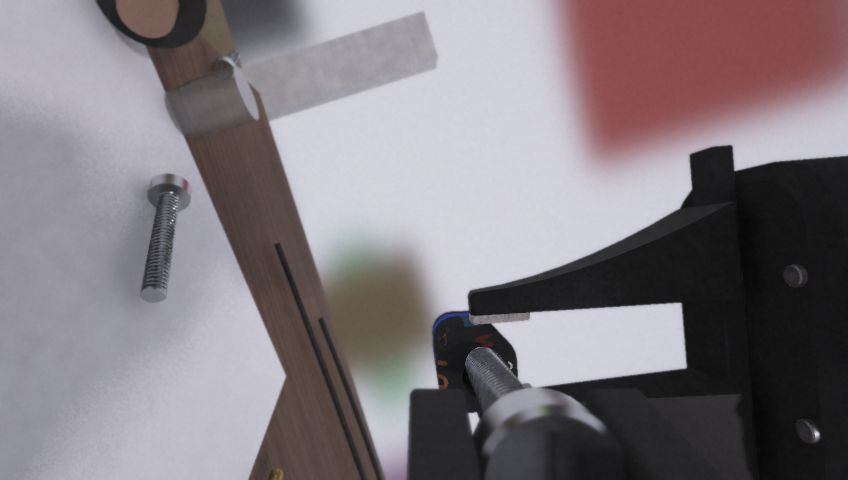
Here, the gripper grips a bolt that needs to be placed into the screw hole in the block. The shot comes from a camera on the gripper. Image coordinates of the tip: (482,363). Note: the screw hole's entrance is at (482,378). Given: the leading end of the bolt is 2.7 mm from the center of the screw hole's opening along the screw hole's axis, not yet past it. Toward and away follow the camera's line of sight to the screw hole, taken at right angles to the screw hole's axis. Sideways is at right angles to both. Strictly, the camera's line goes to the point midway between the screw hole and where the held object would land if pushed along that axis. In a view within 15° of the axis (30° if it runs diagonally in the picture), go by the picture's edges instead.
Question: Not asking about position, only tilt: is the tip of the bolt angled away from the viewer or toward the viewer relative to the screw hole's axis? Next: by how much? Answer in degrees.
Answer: 3 degrees away

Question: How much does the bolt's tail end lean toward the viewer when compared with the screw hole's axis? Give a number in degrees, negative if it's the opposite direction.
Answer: 3

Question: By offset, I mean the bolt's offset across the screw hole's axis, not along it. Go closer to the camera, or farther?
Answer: Farther.

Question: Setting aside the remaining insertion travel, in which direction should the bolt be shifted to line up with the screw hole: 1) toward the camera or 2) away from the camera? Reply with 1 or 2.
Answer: 2

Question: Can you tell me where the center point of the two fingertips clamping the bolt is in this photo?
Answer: (523,430)

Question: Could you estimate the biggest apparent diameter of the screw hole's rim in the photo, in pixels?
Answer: 40

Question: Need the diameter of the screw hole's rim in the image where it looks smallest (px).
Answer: 40

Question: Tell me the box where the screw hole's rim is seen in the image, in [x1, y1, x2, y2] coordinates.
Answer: [462, 358, 502, 398]

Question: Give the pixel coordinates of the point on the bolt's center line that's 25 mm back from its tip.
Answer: (501,395)

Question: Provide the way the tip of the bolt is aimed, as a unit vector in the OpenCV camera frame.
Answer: [0.02, 0.05, 1.00]

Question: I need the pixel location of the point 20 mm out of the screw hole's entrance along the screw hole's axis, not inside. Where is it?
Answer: (497,409)

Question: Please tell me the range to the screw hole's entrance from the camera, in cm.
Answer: 10.9 cm

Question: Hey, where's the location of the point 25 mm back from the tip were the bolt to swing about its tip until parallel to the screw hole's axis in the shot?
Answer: (504,402)

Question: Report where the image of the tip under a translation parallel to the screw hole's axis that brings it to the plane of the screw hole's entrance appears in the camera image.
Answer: (481,360)
